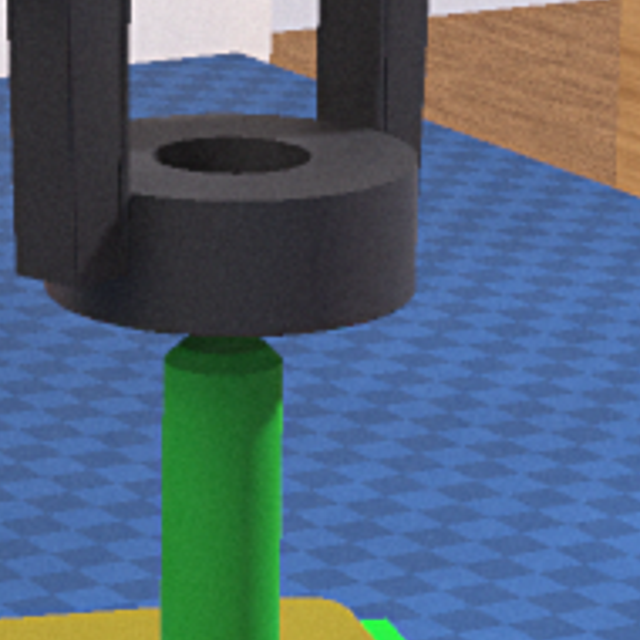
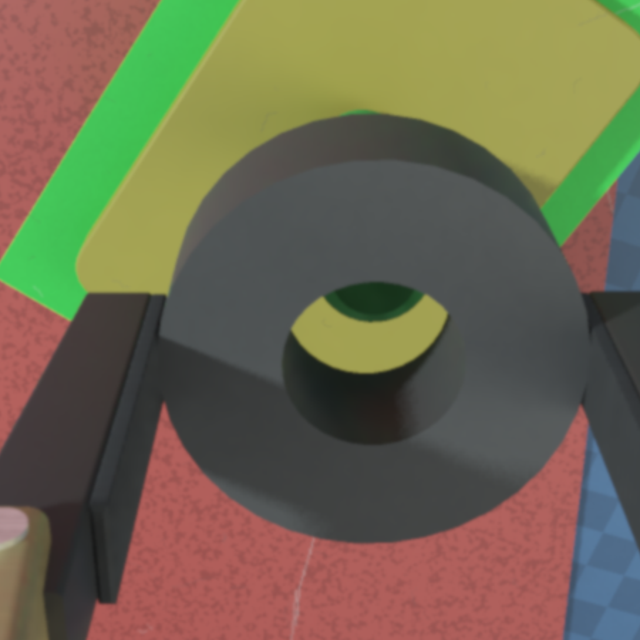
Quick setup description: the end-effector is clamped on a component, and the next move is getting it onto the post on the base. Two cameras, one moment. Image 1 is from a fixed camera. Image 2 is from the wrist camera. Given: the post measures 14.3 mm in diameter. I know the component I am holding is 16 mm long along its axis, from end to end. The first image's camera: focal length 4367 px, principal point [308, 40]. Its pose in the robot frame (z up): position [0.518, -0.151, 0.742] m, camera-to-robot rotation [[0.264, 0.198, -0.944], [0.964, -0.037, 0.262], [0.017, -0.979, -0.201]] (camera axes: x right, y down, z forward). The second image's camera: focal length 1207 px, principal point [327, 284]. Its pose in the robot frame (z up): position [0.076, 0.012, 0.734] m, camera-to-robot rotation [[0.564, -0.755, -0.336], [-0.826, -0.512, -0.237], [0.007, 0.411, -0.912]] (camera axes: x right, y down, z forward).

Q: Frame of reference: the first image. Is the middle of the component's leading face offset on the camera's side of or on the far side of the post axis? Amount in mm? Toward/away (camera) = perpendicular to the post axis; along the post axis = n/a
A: far side, 0.9 mm

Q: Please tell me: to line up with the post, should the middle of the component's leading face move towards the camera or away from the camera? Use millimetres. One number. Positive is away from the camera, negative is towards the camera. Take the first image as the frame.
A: -0.9

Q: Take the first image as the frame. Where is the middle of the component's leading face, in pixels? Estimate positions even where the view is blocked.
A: [230, 287]

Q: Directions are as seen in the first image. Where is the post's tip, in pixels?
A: [223, 342]

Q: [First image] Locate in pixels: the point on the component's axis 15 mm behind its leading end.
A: [231, 164]

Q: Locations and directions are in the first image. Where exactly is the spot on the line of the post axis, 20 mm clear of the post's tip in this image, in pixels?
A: [225, 179]

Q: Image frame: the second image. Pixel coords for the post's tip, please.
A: [374, 276]

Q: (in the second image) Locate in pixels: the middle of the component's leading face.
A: [367, 299]

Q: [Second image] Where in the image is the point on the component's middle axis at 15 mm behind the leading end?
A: [373, 360]

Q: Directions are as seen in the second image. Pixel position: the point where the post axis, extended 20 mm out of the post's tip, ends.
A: [382, 353]

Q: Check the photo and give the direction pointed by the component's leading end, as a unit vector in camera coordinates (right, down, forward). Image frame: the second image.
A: [-0.01, -0.41, 0.91]

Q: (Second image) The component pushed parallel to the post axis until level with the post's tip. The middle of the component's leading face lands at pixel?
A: [365, 276]

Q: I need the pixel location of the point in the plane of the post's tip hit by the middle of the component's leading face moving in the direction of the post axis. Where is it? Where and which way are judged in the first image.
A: [229, 341]
